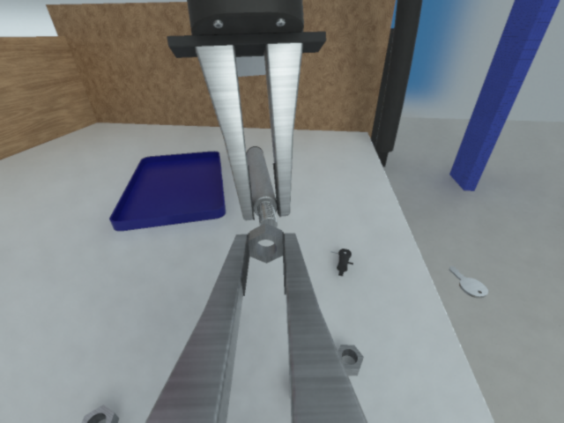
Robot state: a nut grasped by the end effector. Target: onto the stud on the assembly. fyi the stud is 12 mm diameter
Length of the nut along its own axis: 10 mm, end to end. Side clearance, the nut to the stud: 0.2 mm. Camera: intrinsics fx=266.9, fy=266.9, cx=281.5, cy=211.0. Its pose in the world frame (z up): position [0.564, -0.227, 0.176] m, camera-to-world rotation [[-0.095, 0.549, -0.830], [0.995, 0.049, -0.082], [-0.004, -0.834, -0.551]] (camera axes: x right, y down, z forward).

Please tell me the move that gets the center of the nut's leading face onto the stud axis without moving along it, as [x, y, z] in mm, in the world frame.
[-0.7, 2.9, 0.1]

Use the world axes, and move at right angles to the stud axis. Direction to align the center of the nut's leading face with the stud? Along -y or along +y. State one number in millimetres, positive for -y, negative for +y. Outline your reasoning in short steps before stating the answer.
Move right ≈ 3.0 mm, along [-0.25, 0.96, 0.11]
Move farther from the camera ≈ 0.3 mm, along [-0.02, 0.11, -0.99]
y: 3.0 × 0.96 + 0.3 × 0.11 = 2.9 mm
Answer: -2.9

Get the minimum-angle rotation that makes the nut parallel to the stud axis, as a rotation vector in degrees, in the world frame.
[-1, 3, 8]
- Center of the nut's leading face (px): (266,238)
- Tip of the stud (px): (268,225)
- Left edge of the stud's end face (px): (260,227)
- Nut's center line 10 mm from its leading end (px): (265,248)
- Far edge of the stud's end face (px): (270,232)
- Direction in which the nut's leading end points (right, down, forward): [-0.02, -0.51, 0.86]
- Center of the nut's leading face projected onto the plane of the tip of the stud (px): (264,225)
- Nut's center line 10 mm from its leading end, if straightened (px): (268,248)
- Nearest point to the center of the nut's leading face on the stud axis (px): (271,237)
